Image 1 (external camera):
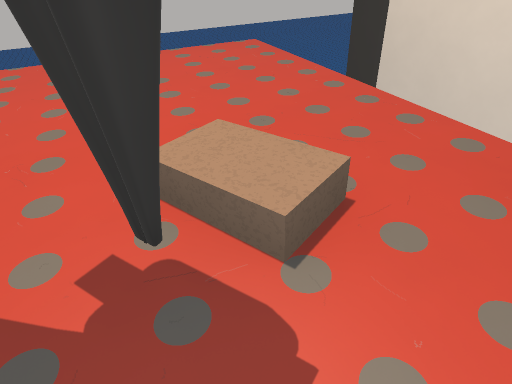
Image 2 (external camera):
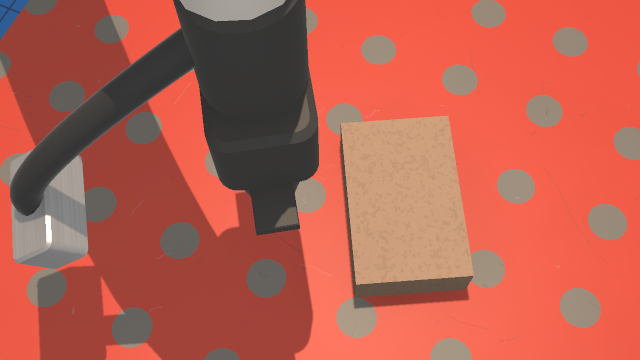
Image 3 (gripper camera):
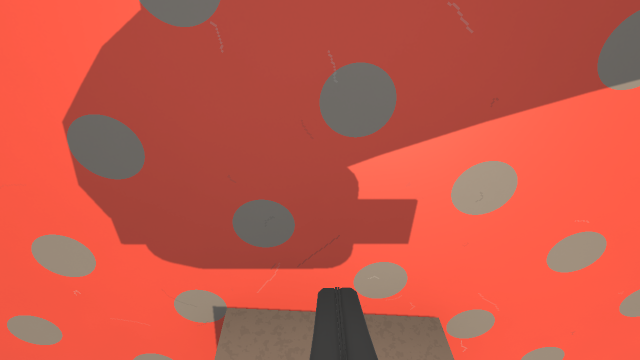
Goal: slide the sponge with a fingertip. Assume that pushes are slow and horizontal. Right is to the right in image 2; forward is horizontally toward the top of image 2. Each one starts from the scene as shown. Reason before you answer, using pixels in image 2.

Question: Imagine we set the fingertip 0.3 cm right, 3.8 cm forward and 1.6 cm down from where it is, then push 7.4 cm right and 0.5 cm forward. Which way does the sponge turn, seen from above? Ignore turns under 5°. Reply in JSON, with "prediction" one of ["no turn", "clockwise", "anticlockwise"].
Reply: Center of mass: (402, 205)
Path: (286, 171) to (406, 162)
Looking along the push, its line passes 3.2 cm left of the center of mass.
Pushing on the left turns it clockwise.
Answer: {"prediction": "clockwise"}

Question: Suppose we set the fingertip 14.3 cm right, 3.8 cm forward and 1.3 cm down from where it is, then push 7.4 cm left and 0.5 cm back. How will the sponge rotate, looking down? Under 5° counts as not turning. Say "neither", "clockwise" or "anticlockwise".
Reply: Center of mass: (402, 205)
Path: (514, 168) to (393, 176)
Looking along the push, its line passes 2.1 cm right of the center of mass.
Pushing on the right turns it counterclockwise.
Answer: anticlockwise

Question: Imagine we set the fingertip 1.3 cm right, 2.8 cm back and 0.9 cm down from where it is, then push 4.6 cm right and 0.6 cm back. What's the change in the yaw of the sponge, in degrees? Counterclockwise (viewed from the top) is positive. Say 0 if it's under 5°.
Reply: Center of mass: (402, 205)
Path: (301, 271) to (381, 281)
Looking along the push, its line passes 4.7 cm right of the center of mass.
Pushing on the right turns it counterclockwise.
Answer: 15

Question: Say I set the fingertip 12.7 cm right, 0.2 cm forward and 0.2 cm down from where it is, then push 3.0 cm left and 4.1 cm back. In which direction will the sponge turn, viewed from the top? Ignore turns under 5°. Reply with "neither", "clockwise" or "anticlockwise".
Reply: Center of mass: (402, 205)
Path: (497, 216) to (449, 285)
Looking along the push, its line passes 4.9 cm left of the center of mass.
Pushing on the left turns it clockwise.
Answer: clockwise
